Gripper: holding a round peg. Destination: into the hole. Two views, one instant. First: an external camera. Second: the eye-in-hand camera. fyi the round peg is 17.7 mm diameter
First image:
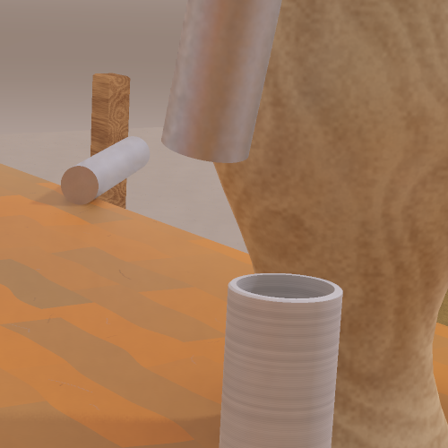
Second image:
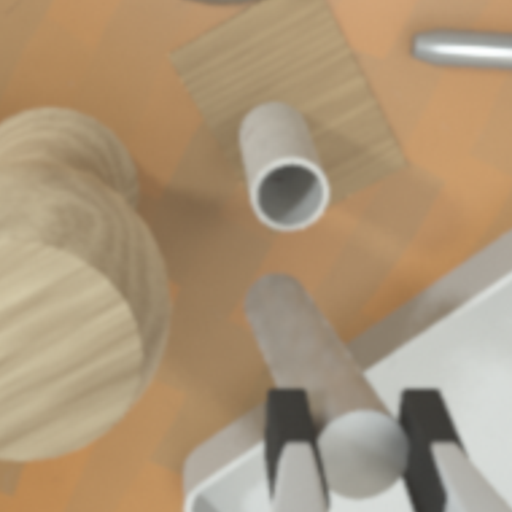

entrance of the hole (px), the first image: (285,286)
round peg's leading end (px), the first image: (204,147)
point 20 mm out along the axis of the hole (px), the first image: (292,183)
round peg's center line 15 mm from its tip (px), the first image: (219,74)
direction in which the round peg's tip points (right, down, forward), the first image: [-0.16, 0.90, 0.40]
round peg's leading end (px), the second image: (276,304)
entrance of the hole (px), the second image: (290,195)
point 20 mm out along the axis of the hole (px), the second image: (297,222)
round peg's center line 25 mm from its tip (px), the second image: (291,331)
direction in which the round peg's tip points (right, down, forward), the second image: [-0.05, -0.29, 0.96]
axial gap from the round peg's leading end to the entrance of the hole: 23.8 mm
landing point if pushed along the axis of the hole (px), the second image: (268,267)
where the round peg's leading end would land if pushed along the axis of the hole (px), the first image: (199,263)

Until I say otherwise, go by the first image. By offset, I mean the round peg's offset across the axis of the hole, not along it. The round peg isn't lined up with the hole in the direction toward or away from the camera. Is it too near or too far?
Too far

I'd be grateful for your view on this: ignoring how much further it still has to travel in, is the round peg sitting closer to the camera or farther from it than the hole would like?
farther

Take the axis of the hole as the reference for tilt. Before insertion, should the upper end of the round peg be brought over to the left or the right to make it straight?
left

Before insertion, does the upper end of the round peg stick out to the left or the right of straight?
right

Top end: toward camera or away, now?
toward

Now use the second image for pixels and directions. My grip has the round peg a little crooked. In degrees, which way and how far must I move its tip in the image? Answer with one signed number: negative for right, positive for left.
-6°

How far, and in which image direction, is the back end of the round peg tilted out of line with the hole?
6° to the right

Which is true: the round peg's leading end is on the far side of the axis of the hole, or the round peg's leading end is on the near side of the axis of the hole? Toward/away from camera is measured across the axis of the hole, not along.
far side

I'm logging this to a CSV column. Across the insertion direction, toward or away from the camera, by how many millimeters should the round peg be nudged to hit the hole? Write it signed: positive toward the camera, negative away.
20.4
